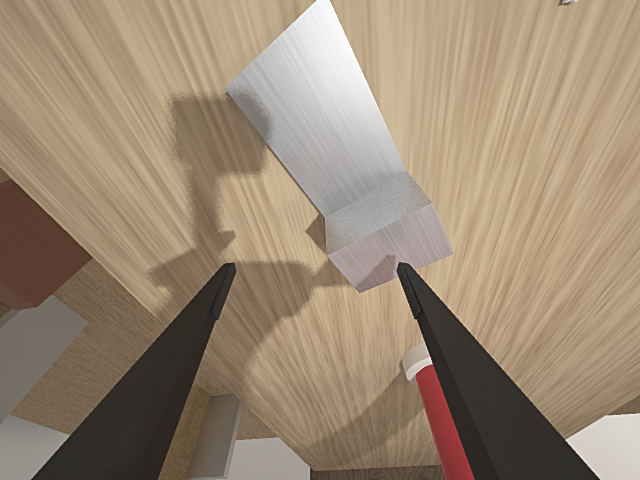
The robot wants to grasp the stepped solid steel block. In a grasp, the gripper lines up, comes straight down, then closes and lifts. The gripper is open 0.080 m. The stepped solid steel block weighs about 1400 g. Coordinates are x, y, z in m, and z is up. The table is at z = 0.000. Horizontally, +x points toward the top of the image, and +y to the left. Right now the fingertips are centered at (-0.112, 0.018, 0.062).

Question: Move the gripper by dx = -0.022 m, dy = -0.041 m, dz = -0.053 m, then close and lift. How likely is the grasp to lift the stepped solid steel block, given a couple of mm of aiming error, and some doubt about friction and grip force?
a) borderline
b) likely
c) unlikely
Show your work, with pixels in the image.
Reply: Open fingertips: (318, 237) and (427, 237)
Their height above the table: 0.009 m
Way in: clear.
The fingers overlap it by 0.043 m from their tips.
They meet a corner or a slope.
That's too steep for friction to hold.
Answer: c

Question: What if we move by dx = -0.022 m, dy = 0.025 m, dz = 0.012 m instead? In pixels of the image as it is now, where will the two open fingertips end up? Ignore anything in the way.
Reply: (189, 314) and (346, 313)

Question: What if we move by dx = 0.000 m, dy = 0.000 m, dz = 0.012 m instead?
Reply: (228, 284) and (404, 284)

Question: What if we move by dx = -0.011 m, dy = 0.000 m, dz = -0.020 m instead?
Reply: (249, 256) and (384, 256)

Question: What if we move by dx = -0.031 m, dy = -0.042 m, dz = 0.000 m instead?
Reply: (320, 305) and (458, 304)

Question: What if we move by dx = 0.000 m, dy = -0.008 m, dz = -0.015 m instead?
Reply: (257, 247) and (404, 247)

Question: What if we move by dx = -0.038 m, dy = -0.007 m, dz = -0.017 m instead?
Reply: (266, 290) and (389, 290)

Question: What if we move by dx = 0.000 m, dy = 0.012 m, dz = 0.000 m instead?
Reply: (210, 266) and (372, 266)

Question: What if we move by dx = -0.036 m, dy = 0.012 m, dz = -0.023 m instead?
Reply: (238, 281) and (358, 280)
